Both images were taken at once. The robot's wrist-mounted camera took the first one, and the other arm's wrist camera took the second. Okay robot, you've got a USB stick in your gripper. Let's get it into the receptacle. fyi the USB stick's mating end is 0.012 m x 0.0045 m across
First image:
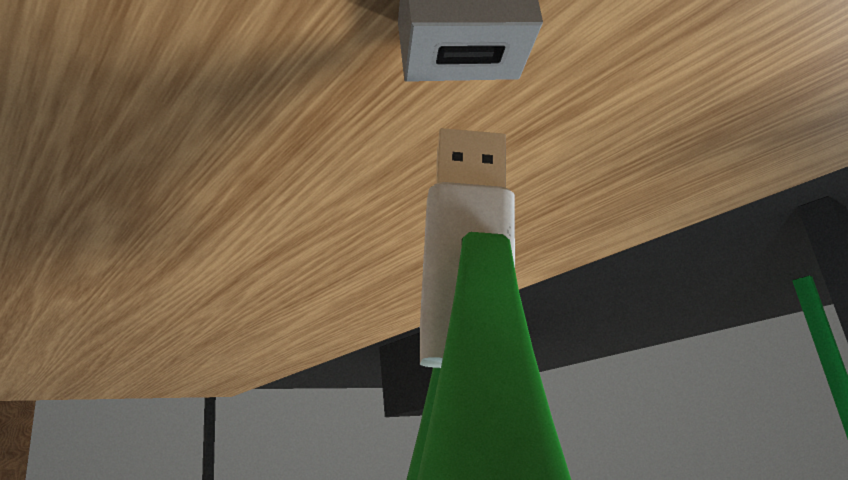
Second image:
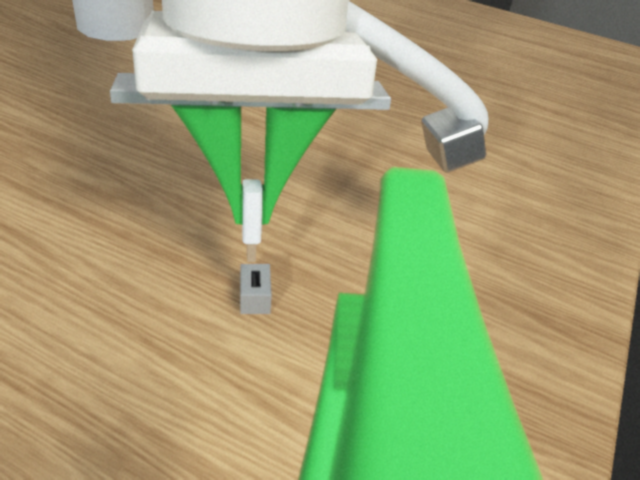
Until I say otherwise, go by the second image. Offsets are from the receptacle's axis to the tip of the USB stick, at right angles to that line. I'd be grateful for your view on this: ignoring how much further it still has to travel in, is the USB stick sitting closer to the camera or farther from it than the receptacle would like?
farther
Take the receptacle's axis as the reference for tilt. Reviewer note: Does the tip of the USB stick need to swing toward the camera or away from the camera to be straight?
The tip needs to swing 9° away from the camera.
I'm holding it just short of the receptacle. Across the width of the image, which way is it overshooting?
To the left.
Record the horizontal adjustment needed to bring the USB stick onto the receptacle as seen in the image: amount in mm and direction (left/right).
2.9 mm right
